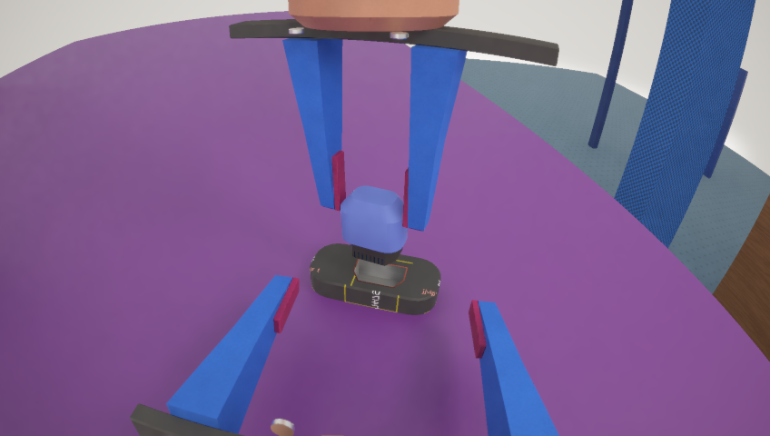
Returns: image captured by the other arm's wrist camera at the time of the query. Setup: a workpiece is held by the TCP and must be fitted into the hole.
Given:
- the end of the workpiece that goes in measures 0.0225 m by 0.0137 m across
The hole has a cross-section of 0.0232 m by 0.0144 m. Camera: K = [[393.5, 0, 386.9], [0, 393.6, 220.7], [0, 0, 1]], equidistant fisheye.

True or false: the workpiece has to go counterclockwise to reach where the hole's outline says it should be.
True.
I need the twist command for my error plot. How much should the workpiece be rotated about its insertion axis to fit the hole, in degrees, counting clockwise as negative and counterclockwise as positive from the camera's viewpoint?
10°
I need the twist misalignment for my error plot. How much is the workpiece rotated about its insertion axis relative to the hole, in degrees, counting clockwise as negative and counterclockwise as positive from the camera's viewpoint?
-10°
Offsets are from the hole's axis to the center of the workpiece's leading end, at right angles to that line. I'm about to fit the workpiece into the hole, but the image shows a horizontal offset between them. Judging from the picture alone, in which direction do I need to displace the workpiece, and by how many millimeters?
Right, 2.8 mm.
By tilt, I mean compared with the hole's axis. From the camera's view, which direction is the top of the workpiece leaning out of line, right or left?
Left
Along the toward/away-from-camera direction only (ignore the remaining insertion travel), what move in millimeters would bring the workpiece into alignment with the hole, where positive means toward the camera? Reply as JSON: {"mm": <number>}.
{"mm": 6.0}
